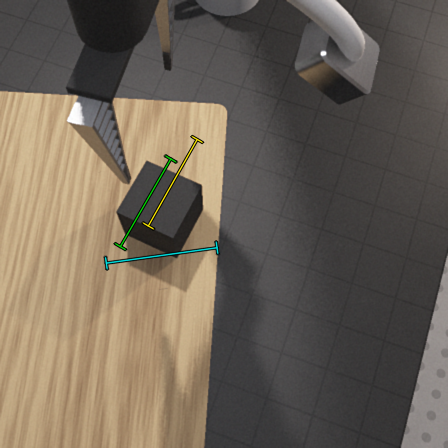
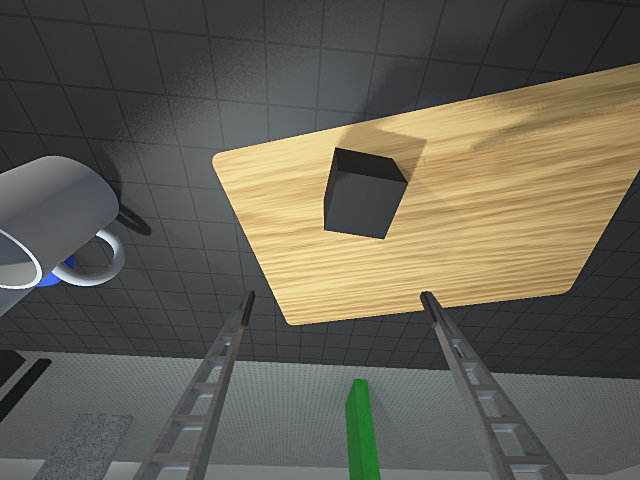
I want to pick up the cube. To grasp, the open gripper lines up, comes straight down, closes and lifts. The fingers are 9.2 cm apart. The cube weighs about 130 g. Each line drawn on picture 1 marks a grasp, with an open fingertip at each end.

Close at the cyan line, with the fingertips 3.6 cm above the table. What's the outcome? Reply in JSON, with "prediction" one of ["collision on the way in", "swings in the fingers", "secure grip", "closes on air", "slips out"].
{"prediction": "closes on air"}
